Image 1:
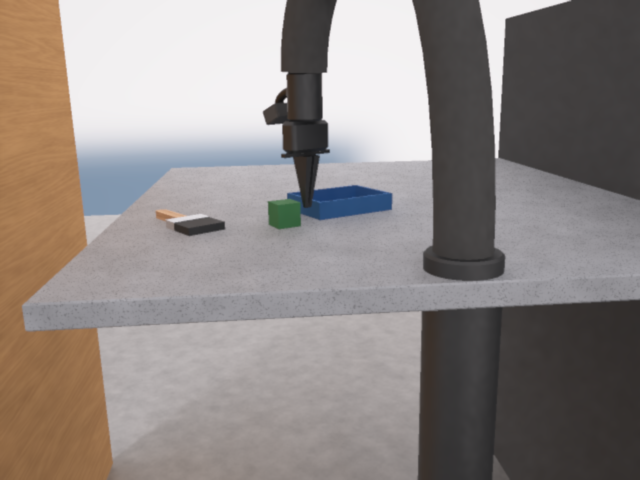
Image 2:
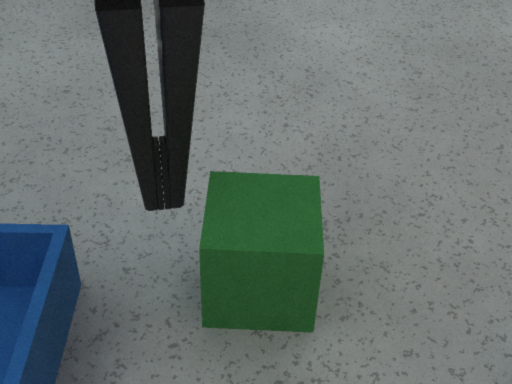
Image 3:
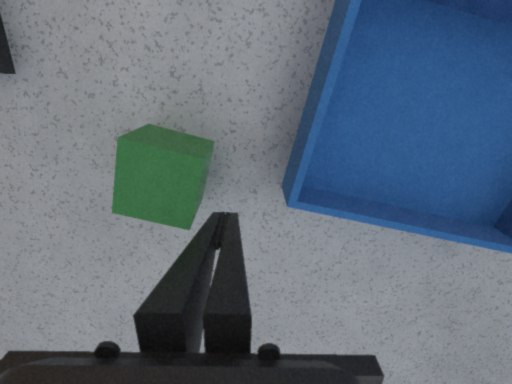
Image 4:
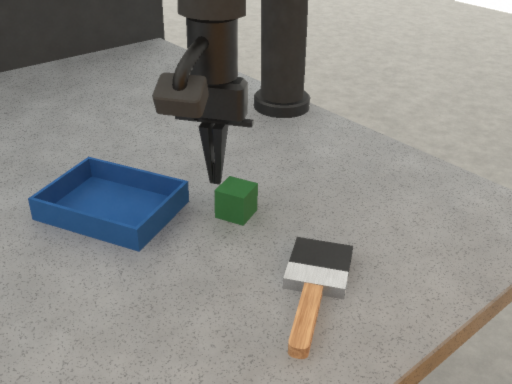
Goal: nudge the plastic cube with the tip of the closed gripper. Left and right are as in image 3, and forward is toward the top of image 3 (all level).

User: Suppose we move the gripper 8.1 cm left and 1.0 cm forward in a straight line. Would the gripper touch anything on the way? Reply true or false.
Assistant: true
